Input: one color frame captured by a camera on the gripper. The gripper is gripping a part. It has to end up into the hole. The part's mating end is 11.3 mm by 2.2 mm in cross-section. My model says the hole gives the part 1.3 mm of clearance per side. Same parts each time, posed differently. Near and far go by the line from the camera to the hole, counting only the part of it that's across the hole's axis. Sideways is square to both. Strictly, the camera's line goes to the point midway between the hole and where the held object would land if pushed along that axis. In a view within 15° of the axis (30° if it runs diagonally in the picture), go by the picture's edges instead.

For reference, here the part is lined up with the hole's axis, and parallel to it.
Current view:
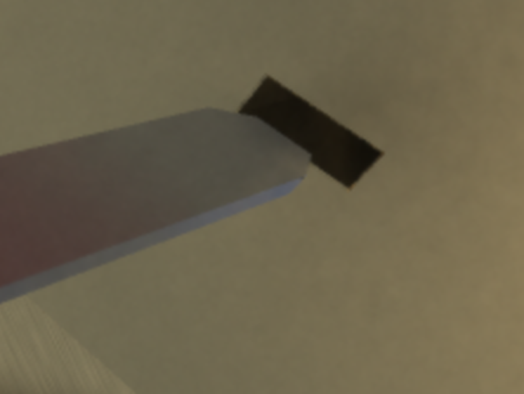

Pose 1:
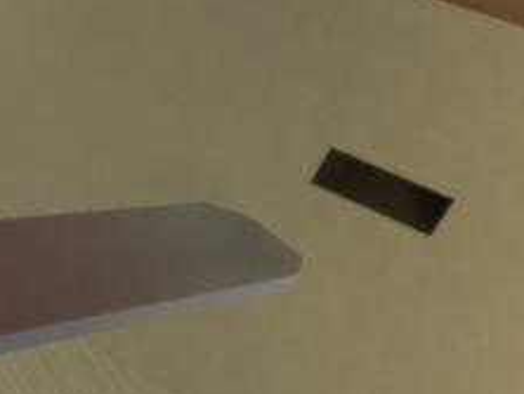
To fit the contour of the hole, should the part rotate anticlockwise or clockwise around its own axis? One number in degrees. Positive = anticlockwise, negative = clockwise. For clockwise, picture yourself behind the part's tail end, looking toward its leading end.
11

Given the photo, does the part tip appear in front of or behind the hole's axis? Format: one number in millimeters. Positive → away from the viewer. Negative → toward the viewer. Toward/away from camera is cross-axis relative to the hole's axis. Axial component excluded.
1.6

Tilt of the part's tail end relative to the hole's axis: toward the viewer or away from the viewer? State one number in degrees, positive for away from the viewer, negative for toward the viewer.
-3

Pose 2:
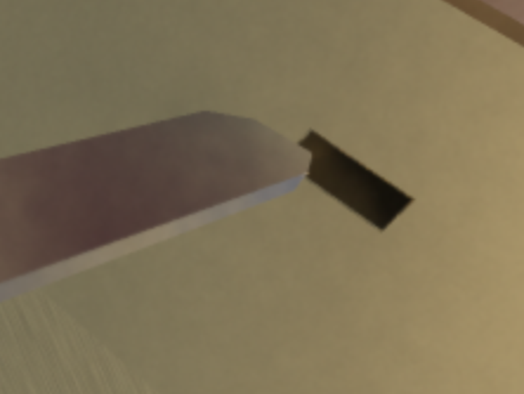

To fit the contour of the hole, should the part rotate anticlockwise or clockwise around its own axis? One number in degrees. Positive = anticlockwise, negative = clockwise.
-4

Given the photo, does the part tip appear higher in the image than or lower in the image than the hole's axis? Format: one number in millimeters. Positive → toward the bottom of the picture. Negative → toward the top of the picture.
-5.8

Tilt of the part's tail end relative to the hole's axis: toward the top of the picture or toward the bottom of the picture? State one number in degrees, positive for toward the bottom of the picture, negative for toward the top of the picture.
5

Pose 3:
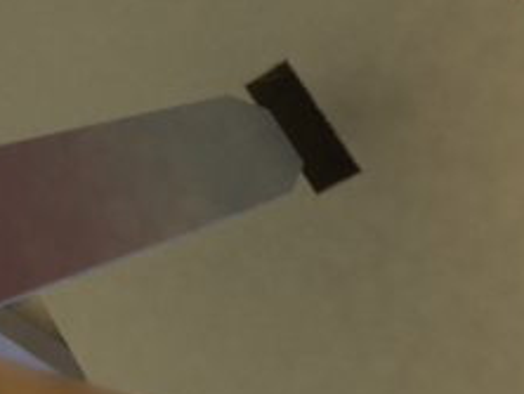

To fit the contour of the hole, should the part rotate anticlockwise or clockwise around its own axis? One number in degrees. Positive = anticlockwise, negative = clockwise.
0

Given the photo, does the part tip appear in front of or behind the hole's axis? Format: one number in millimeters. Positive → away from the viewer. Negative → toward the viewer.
-0.2

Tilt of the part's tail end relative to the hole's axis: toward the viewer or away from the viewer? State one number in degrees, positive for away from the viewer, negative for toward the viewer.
0

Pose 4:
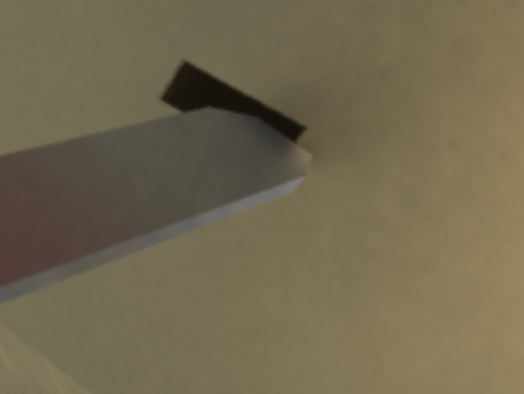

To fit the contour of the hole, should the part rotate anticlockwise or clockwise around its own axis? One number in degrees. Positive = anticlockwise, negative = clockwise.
5

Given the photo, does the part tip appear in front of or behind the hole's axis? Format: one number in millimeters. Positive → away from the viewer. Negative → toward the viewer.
-3.7

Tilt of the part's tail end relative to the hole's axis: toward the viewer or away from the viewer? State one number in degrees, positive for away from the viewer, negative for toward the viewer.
1

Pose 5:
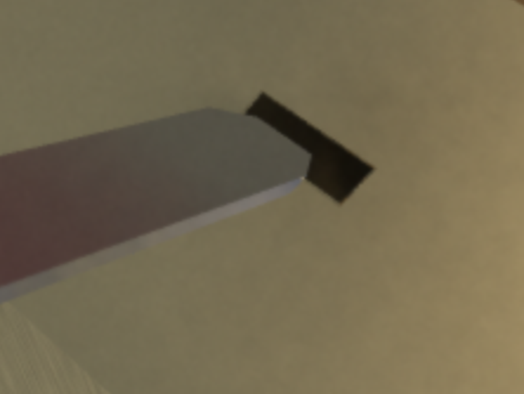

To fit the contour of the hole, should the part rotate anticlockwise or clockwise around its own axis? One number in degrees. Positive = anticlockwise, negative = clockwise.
0

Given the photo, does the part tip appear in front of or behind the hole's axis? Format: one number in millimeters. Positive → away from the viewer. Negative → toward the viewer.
-1.2

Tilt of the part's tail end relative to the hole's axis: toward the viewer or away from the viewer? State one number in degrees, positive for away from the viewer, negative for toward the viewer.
3

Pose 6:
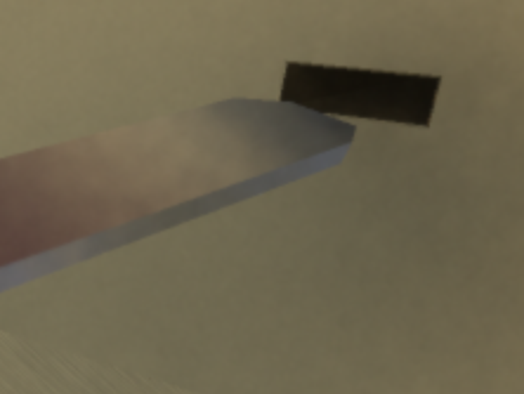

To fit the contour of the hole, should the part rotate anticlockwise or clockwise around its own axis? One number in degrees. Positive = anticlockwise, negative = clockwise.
14

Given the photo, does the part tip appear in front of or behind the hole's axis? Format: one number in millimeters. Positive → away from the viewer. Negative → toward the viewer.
1.0

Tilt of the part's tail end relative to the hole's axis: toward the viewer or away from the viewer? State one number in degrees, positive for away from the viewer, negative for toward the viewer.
2

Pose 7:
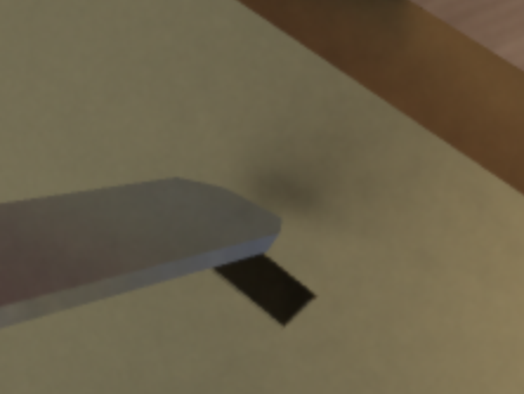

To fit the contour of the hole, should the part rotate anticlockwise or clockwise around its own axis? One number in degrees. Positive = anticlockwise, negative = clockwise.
-10

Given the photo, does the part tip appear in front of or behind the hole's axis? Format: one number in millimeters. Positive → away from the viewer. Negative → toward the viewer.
-4.9

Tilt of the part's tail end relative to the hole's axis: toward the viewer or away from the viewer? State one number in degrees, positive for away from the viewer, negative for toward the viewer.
-3
